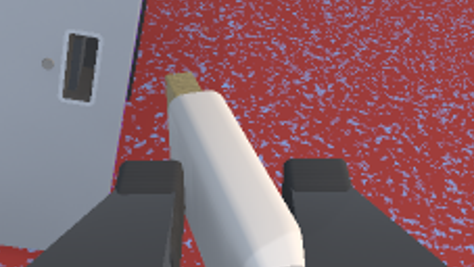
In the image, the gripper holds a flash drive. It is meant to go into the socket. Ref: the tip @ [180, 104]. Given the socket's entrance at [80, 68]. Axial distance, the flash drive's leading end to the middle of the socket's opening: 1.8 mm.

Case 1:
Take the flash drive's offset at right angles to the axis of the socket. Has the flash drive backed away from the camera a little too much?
Yes

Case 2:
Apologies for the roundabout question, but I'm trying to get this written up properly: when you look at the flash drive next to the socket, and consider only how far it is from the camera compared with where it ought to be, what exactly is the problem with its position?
It's too far from the camera

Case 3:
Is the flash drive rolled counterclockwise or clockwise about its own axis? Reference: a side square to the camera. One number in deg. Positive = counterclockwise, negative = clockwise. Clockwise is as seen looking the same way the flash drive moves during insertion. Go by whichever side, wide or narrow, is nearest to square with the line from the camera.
-20

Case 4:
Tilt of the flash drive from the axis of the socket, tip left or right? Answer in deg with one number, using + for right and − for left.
-12

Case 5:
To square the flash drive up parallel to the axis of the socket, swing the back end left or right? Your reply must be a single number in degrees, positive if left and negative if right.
12

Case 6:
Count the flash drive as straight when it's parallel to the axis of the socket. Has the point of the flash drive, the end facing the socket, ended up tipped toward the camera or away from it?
Away from it

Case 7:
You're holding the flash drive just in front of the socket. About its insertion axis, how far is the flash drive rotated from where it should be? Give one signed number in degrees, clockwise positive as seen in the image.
-13°

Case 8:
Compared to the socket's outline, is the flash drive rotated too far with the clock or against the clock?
against

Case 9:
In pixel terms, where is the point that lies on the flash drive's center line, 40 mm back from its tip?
[250, 252]

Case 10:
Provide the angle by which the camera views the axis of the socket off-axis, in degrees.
29 deg

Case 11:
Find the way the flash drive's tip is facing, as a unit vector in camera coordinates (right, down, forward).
[-0.29, -0.52, 0.81]

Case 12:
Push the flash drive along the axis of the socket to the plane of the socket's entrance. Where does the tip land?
[180, 99]
